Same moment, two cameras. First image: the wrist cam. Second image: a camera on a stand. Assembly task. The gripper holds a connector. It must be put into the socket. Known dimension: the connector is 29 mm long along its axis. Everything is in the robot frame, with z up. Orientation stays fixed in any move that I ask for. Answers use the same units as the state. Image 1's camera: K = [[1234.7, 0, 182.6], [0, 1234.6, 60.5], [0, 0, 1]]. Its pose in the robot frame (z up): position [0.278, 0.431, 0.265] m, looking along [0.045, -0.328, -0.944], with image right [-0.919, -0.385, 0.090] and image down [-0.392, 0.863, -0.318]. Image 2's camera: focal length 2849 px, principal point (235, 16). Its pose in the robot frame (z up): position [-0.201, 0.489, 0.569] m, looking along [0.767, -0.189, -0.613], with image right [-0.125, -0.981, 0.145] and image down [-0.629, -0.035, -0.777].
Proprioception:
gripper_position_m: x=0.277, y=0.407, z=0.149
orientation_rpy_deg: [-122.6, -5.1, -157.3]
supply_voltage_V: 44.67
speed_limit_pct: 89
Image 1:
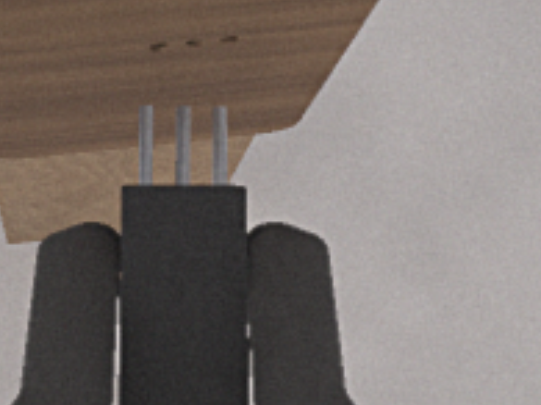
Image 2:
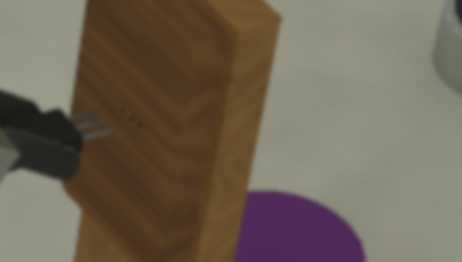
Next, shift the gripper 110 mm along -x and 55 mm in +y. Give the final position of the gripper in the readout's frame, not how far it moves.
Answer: x=0.167, y=0.462, z=0.149
